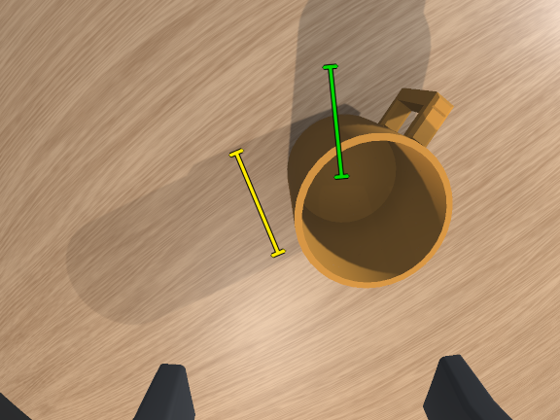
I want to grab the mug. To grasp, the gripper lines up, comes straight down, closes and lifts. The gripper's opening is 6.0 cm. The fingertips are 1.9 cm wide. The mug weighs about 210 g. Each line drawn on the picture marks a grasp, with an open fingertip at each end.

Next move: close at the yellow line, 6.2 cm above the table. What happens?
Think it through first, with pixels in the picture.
Open fingertips: (236, 152) and (278, 253)
Way in: clear.
Between the pads: nothing. They close 0.5 cm to the side of it.
Answer: The fingers miss it, and close on air.
